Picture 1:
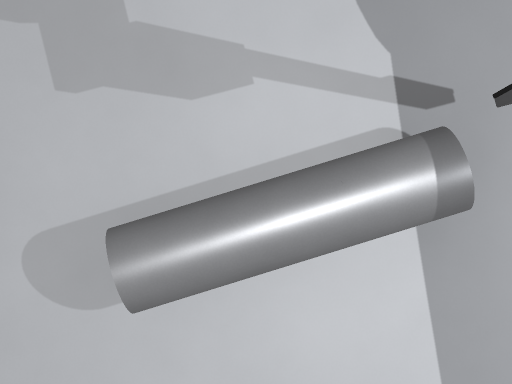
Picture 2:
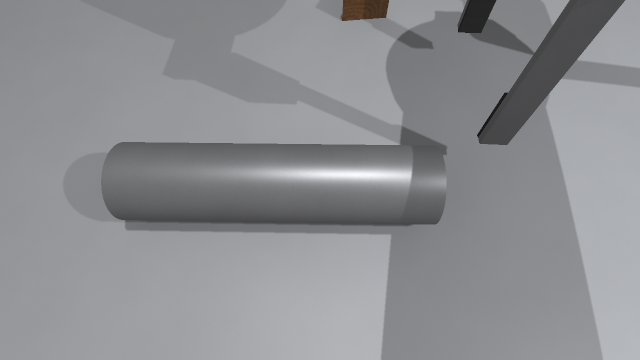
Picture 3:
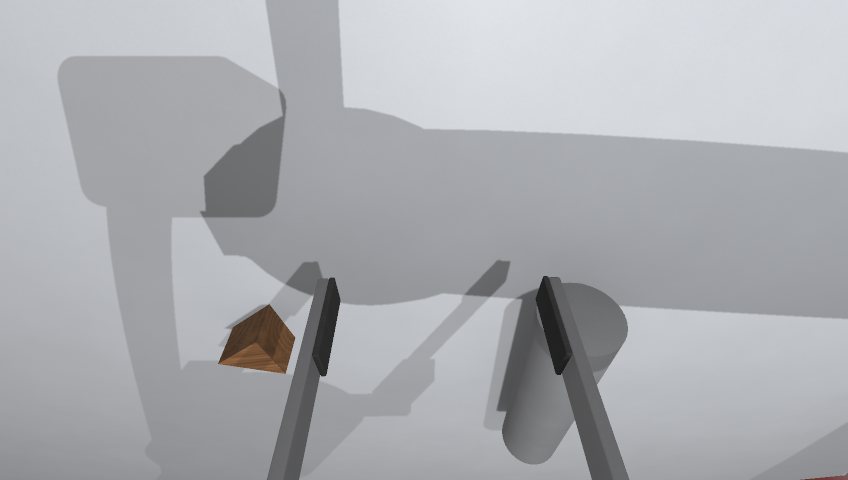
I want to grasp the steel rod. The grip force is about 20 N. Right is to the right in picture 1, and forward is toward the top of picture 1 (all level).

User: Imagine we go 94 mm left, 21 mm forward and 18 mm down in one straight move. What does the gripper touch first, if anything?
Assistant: The triangular block
